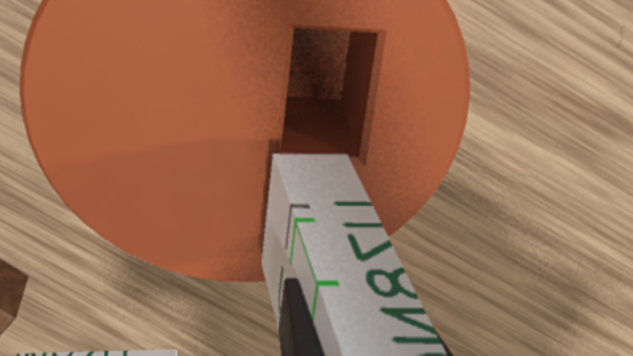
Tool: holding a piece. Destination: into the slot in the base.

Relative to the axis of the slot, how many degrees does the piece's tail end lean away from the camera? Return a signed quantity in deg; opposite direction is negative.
2

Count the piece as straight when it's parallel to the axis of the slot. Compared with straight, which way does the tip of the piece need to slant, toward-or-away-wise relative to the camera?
Away from the camera

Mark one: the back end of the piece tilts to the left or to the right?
right

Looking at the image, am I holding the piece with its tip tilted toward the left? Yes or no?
Yes

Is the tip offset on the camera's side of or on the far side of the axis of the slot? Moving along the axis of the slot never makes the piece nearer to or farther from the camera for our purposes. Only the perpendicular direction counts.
Far side

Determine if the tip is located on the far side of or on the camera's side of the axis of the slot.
Far side

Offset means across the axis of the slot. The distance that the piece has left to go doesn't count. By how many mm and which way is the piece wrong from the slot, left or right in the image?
11 mm left

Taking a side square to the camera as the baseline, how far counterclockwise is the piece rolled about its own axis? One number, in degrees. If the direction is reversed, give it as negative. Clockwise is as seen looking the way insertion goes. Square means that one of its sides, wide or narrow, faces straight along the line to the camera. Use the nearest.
-22
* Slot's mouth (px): [328, 97]
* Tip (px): [302, 210]
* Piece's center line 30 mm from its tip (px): [338, 309]
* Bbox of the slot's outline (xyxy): [280, 30, 379, 161]
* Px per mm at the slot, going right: 4.6
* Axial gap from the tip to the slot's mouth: 9 mm
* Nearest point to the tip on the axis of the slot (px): [334, 119]
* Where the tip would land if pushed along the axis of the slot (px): [298, 186]
